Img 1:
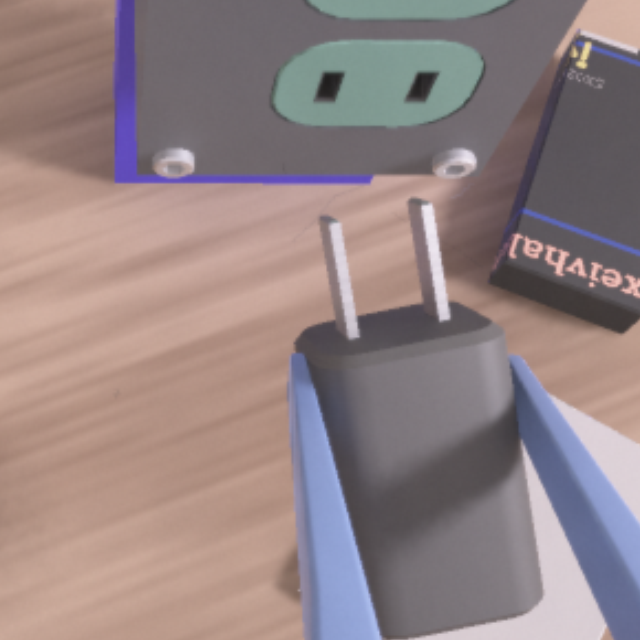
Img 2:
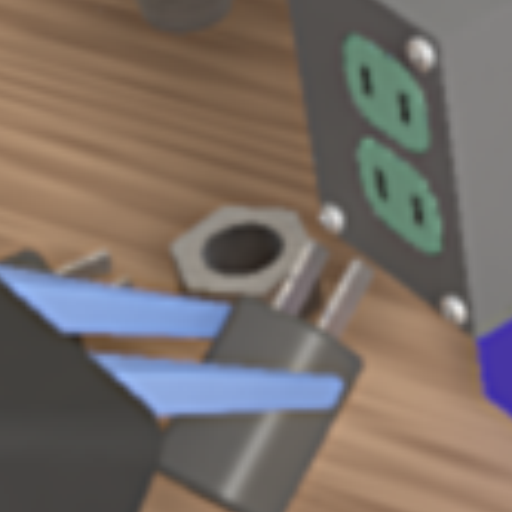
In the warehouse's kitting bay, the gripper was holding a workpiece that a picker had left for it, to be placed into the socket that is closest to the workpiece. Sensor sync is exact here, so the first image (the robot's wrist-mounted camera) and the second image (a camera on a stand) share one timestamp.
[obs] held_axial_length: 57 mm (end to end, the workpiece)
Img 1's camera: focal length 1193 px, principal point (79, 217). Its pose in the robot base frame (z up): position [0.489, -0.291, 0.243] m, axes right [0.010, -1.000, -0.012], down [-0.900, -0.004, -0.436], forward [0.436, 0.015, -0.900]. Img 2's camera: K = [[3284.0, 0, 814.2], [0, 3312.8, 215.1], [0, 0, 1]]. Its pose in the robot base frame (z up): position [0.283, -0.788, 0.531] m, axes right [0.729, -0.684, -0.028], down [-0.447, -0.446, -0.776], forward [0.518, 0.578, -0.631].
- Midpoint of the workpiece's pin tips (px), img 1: (373, 208)
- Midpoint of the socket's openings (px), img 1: (375, 87)
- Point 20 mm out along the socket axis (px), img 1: (390, 217)
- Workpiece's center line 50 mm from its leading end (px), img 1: (429, 550)
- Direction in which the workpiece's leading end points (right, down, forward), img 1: [-0.19, -0.97, -0.12]
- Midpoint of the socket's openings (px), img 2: (399, 197)
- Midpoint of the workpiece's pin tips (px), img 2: (343, 255)
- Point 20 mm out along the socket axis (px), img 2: (322, 240)
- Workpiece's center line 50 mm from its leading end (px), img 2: (225, 469)
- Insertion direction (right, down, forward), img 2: [0.73, -0.45, 0.52]
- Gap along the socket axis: 15.4 mm
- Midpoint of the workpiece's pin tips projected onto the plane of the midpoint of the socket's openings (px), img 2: (401, 221)
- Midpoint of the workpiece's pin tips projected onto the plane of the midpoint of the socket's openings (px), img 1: (363, 112)

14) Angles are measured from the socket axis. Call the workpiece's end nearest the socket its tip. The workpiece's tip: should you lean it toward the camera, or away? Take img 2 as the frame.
away

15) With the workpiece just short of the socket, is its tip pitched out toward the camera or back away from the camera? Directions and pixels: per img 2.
Out toward the camera

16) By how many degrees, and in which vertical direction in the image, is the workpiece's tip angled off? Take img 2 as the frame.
32° up

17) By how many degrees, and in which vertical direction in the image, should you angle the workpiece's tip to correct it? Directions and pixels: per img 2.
32° down

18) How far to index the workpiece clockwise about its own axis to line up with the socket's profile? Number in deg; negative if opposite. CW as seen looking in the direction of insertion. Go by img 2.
0

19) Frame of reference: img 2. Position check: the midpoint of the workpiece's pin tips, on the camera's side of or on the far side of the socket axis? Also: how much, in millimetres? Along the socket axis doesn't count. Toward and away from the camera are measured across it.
Far side, 4.8 mm

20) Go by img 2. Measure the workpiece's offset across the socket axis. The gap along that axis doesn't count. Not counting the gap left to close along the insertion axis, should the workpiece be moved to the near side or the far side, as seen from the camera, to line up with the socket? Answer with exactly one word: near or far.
near

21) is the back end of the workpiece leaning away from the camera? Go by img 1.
yes

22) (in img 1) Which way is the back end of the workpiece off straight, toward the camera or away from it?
Away from the camera, by 35°.
